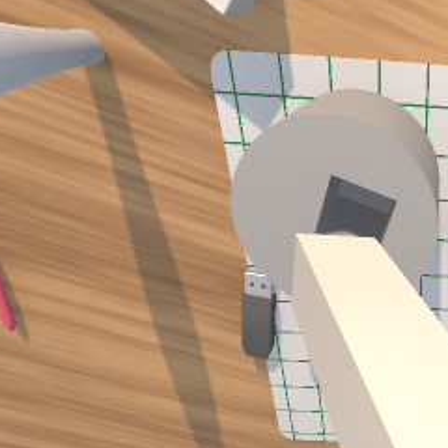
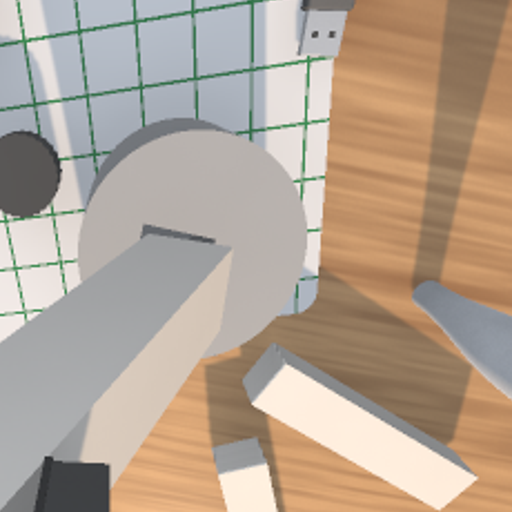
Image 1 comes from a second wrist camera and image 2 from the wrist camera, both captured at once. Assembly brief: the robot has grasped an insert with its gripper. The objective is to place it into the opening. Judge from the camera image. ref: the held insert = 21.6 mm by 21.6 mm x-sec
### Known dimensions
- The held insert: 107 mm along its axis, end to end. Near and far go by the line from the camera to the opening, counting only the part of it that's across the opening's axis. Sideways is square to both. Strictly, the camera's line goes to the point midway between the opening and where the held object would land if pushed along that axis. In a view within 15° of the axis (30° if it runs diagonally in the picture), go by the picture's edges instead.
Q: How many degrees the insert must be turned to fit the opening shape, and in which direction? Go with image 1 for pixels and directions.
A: 9° clockwise
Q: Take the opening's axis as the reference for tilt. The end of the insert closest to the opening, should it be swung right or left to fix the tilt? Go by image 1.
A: It should be swung right.
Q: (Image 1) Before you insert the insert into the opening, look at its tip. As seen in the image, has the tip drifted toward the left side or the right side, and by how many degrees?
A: The left side, 22 degrees
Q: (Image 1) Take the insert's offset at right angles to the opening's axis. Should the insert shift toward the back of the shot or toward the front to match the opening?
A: Toward the front
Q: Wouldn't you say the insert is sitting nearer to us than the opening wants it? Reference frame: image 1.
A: No
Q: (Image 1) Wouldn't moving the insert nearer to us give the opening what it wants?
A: Yes
